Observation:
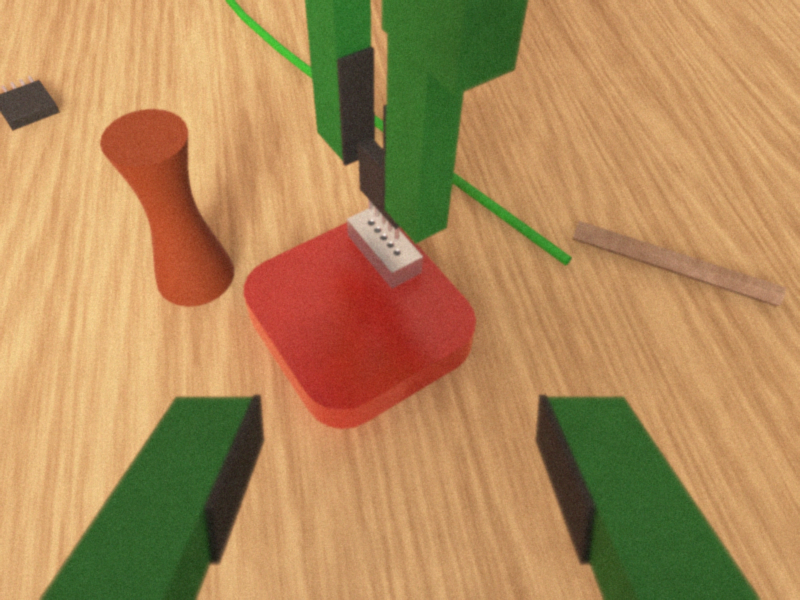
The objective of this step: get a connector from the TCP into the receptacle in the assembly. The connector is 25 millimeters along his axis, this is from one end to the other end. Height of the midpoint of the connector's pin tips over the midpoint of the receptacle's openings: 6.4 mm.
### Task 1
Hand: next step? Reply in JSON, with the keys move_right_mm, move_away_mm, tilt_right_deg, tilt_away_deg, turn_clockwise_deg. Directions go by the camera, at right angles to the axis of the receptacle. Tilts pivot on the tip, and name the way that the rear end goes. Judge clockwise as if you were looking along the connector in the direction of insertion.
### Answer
{"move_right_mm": 0.1, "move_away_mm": -0.2, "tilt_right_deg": 0, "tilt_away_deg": 0, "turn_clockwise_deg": 0}
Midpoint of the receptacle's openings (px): (384,237)
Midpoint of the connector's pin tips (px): (383,222)
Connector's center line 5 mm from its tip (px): (383,210)
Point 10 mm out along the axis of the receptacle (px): (384,214)
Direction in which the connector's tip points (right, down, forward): [-0.01, 0.58, 0.81]
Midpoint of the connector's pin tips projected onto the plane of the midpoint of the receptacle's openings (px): (383,236)
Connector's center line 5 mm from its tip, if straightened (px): (383,210)
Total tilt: 0 deg
